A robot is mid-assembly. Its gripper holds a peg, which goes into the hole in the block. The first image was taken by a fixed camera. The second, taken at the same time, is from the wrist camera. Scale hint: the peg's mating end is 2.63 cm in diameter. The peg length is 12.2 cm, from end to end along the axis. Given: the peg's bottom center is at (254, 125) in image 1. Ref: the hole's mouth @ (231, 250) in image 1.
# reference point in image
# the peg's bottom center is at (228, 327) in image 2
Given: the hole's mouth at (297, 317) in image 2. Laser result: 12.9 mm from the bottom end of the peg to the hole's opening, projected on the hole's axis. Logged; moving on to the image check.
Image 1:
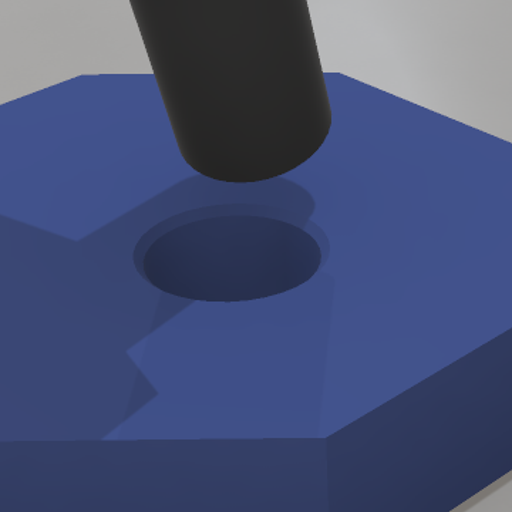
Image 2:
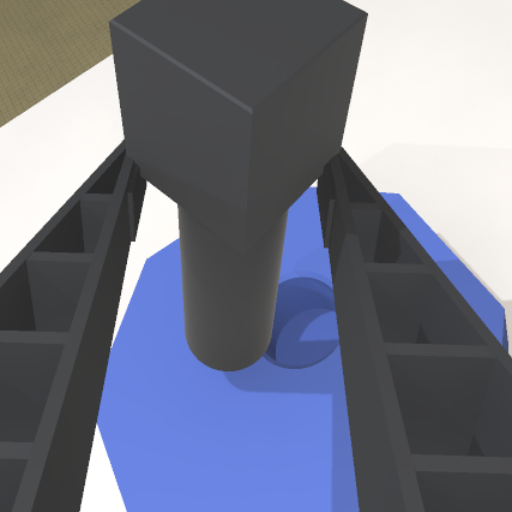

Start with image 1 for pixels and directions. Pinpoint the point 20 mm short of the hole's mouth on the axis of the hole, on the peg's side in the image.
(223, 137)
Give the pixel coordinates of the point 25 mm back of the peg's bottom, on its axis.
(221, 7)
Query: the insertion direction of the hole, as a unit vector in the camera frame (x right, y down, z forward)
[0.00, 0.81, 0.59]
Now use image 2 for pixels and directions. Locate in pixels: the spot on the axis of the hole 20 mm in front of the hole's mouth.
(280, 289)
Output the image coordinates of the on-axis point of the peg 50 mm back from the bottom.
(231, 237)
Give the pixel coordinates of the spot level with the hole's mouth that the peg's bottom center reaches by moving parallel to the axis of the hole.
(241, 344)
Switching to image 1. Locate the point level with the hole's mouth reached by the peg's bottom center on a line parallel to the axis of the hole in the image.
(258, 194)
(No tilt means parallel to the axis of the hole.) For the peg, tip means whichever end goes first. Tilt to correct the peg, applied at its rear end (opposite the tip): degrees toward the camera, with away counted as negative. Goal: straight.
-17°
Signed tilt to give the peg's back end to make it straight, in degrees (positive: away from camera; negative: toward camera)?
+17°
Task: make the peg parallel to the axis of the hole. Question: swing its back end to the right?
Yes
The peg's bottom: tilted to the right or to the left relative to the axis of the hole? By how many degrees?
Right, 9°
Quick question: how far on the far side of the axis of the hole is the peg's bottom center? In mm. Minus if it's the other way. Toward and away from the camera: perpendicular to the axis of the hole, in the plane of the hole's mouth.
19
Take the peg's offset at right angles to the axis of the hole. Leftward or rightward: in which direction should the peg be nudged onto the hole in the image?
Leftward
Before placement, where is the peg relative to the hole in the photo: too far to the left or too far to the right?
It's too far to the right.
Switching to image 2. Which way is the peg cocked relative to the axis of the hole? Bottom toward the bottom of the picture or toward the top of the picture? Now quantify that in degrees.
Down, 2°
